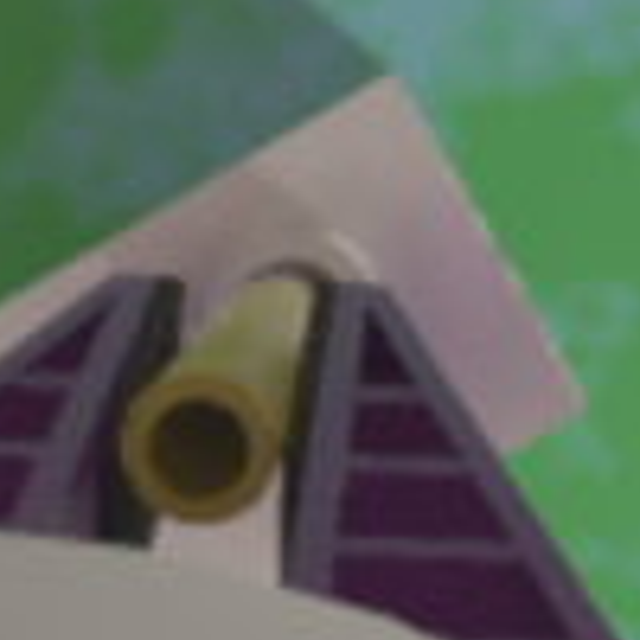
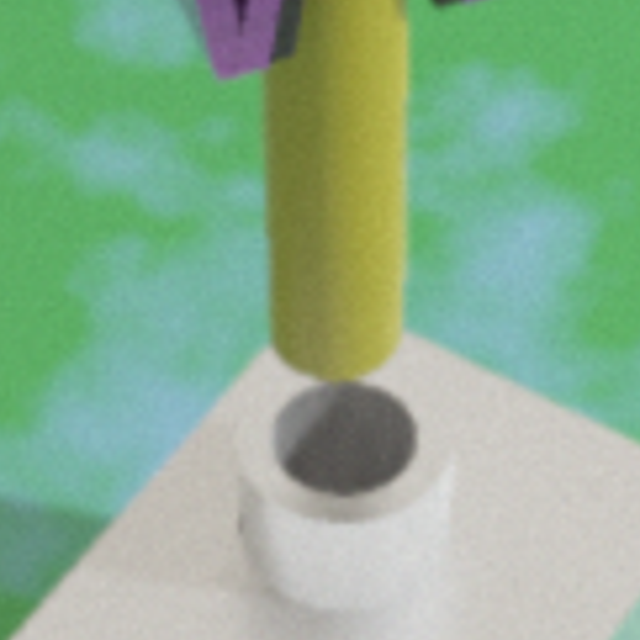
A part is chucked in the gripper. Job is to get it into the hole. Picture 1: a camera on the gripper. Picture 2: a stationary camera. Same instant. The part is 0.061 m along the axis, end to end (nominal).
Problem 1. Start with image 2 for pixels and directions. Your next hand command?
It's lined up and straight, so push it straight in.
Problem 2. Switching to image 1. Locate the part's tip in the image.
(277, 331)
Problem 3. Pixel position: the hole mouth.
(292, 318)
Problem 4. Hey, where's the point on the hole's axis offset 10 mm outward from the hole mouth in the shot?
(284, 331)
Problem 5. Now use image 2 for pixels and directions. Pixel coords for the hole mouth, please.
(344, 437)
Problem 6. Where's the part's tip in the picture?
(335, 331)
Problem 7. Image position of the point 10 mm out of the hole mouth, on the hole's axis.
(343, 331)
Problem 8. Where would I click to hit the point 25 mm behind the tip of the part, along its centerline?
(332, 25)
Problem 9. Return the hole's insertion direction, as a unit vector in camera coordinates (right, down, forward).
[-0.01, 0.62, 0.78]
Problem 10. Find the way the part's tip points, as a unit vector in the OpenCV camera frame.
[-0.01, 0.62, 0.78]
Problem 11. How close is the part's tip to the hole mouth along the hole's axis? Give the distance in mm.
10.3 mm
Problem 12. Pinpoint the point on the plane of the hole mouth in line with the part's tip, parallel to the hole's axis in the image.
(336, 439)
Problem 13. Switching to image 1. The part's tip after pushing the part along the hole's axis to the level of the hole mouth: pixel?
(285, 318)
